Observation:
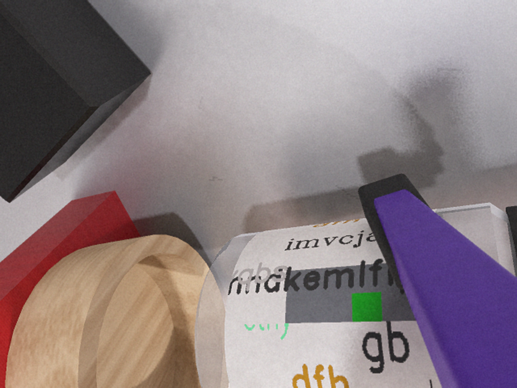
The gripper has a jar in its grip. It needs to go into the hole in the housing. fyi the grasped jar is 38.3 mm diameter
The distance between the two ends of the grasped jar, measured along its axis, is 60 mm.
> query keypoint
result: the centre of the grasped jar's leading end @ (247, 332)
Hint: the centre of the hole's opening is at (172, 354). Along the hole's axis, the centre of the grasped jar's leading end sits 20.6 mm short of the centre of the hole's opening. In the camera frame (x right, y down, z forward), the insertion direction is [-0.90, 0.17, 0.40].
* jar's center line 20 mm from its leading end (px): (345, 331)
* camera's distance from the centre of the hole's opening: 10.6 cm
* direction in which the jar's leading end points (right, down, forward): [-0.87, 0.15, 0.46]
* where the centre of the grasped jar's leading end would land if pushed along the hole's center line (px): (161, 337)
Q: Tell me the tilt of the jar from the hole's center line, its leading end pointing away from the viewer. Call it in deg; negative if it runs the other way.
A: 4
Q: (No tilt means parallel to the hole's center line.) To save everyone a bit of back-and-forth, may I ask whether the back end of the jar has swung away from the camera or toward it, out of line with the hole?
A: Toward
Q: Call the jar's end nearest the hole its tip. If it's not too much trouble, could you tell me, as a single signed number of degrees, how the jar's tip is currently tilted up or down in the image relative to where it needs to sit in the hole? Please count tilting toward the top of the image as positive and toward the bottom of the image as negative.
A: +3°
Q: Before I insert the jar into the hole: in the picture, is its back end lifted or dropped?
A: Dropped
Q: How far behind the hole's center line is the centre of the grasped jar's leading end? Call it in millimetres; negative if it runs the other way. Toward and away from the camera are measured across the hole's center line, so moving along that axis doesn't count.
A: -4.0
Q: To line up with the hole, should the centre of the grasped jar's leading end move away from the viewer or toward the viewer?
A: away
